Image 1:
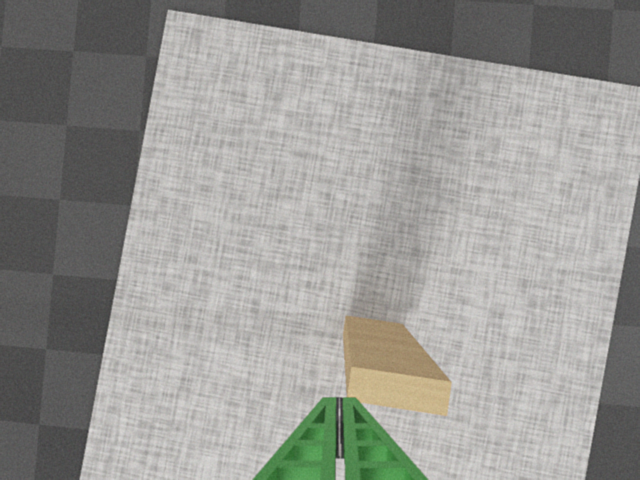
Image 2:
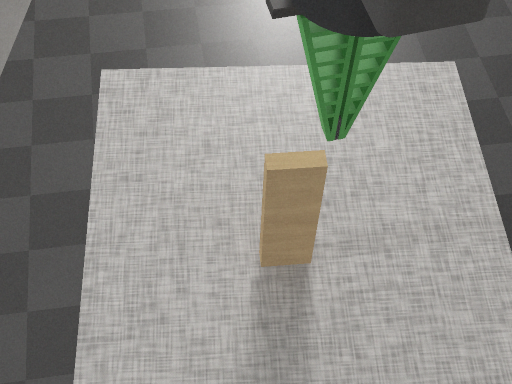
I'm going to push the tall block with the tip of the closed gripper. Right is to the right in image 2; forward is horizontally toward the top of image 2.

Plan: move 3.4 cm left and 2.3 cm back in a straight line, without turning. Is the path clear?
Yes
